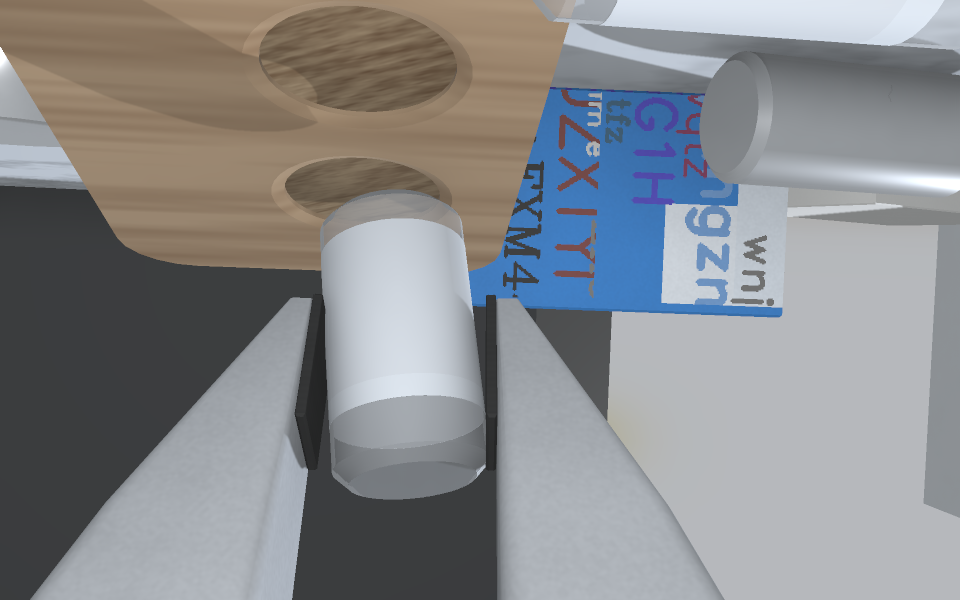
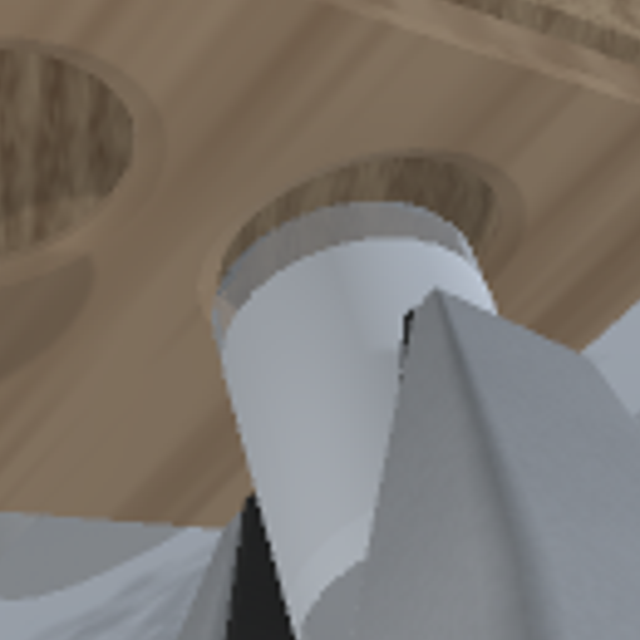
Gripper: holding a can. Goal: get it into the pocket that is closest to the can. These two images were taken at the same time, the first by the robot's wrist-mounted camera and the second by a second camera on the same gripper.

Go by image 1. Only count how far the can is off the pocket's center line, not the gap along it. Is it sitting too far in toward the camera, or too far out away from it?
Too far in toward the camera
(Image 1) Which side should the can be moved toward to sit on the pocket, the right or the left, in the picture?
left
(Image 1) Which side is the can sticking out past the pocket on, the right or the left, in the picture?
right
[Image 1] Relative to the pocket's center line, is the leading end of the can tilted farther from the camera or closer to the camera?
farther
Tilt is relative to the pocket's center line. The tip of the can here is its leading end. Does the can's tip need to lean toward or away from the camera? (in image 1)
It needs to lean toward the camera.
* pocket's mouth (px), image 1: [362, 198]
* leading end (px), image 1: [390, 220]
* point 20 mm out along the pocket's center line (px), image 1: [357, 315]
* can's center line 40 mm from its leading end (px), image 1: [412, 476]
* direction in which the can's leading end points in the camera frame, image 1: [-0.11, -0.89, 0.43]
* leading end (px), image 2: [340, 281]
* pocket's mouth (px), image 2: [364, 259]
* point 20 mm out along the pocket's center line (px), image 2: [432, 454]
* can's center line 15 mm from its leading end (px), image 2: [387, 423]
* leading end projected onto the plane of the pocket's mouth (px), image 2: [315, 208]
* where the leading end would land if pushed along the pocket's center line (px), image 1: [392, 175]
